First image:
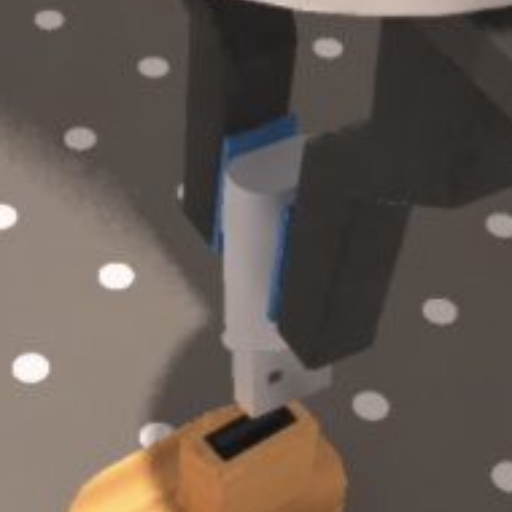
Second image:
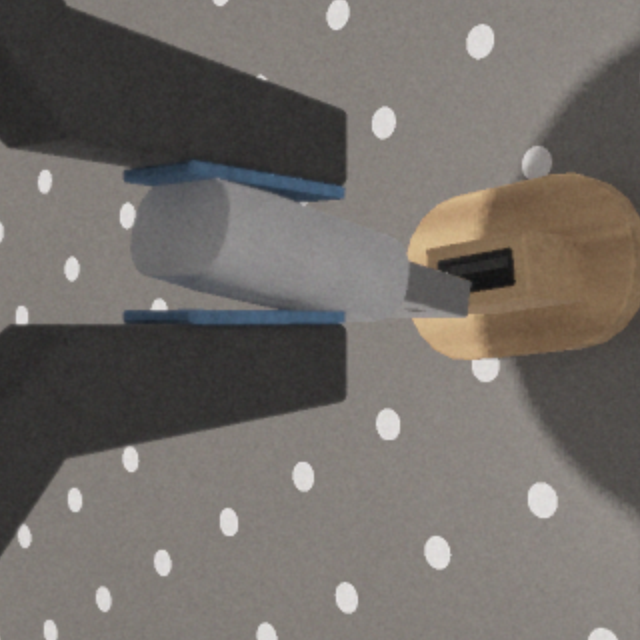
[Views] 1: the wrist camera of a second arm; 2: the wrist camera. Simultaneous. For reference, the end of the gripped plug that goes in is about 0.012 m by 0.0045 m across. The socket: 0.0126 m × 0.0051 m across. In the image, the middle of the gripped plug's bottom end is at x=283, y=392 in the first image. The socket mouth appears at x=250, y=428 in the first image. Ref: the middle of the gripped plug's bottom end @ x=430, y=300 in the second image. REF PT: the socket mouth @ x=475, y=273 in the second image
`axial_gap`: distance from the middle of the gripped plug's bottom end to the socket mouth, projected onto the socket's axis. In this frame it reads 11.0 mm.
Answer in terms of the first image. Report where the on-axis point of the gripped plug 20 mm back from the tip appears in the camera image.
x=283, y=269
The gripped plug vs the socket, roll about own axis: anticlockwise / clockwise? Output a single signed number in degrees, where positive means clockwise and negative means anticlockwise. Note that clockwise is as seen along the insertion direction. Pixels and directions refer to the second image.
6
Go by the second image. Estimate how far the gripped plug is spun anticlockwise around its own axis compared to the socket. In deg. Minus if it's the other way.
-6
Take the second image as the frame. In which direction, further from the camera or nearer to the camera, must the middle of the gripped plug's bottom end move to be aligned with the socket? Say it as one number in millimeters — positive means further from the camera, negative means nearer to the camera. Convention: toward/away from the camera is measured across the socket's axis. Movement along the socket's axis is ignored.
1.7
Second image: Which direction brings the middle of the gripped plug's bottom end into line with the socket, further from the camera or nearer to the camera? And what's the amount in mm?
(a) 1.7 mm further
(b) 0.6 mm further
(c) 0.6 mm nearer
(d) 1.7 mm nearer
a
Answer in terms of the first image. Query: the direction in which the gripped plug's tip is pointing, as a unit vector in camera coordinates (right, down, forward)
[0.04, 0.78, 0.63]
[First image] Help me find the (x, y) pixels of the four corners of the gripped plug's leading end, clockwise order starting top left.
x=233, y=399, x=313, y=365, x=332, y=385, x=251, y=420
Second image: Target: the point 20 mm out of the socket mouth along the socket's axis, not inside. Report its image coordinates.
x=369, y=265
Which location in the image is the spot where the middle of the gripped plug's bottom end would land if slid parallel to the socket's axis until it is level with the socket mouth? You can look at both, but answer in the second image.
x=484, y=301
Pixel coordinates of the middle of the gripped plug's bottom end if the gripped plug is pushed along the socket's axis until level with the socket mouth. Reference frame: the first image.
x=275, y=445
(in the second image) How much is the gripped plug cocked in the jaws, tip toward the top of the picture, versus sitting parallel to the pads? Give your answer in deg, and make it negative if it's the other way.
-9
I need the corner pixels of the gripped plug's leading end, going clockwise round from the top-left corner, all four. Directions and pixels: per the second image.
x=394, y=283, x=472, y=281, x=468, y=318, x=390, y=318
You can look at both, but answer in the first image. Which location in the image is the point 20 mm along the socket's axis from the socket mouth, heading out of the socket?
x=263, y=329
